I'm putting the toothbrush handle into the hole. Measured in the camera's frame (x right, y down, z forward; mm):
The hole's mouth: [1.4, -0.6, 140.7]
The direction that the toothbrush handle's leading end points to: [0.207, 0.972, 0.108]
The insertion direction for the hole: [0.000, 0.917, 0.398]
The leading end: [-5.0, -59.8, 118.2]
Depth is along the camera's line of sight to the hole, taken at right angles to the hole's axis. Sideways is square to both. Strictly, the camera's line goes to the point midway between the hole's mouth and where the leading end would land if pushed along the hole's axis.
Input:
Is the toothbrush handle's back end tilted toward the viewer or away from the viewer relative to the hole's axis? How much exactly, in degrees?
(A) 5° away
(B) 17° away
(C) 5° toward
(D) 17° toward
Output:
B
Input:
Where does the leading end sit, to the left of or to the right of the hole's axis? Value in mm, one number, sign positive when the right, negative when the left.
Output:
-6.4
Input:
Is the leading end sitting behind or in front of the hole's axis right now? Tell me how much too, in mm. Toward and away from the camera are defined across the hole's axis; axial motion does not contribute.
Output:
behind, 3.0 mm
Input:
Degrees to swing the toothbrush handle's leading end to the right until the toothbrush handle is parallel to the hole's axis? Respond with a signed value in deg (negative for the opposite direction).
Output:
-12
